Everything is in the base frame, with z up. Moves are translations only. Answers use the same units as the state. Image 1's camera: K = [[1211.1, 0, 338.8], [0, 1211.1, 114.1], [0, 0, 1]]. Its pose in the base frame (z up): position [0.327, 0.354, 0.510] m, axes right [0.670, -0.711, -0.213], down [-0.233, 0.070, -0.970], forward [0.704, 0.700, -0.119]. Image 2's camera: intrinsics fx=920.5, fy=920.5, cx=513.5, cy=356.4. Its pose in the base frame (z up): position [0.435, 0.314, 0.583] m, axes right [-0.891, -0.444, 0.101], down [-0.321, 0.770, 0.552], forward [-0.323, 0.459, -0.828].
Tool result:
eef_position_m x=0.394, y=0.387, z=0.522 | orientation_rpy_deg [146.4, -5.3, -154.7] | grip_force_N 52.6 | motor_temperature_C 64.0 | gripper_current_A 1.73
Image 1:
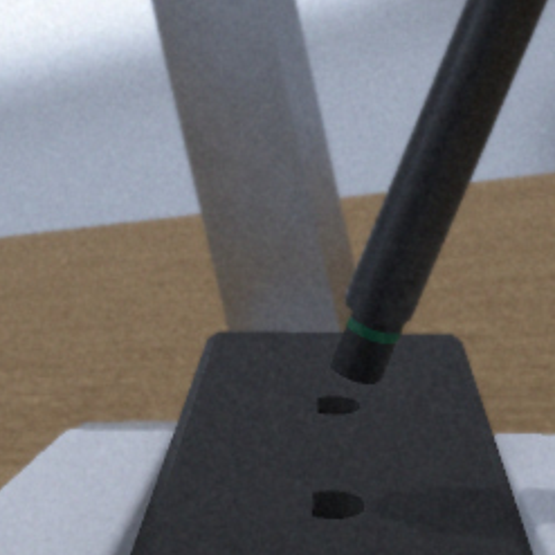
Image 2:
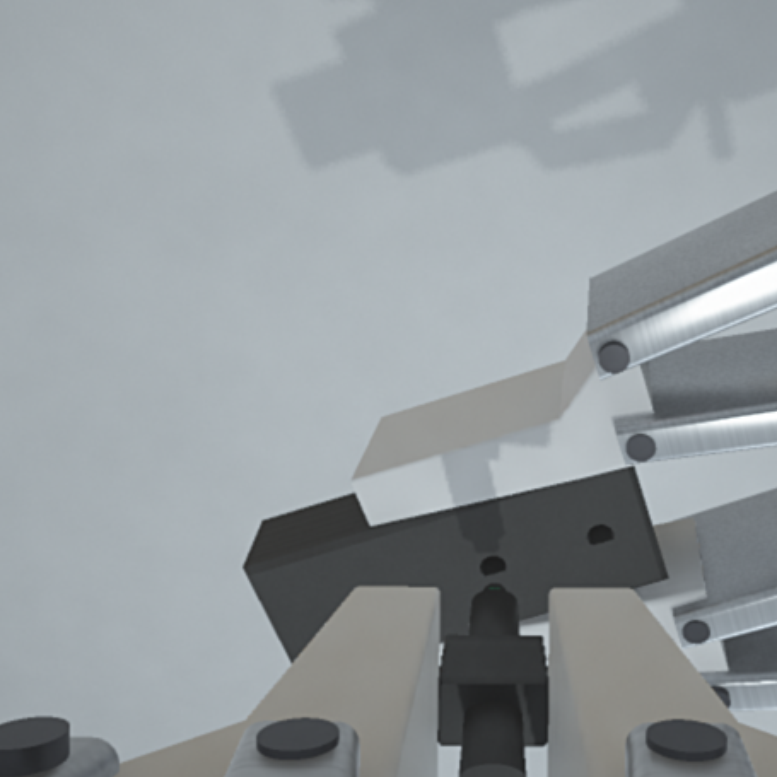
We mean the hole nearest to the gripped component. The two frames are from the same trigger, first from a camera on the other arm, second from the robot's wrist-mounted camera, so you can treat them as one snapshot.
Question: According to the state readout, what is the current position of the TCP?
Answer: x=0.394, y=0.387, z=0.522
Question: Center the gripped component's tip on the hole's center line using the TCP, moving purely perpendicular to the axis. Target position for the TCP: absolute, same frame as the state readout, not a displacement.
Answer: x=0.394, y=0.388, z=0.522
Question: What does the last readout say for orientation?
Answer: [146.4, -5.3, -154.7]
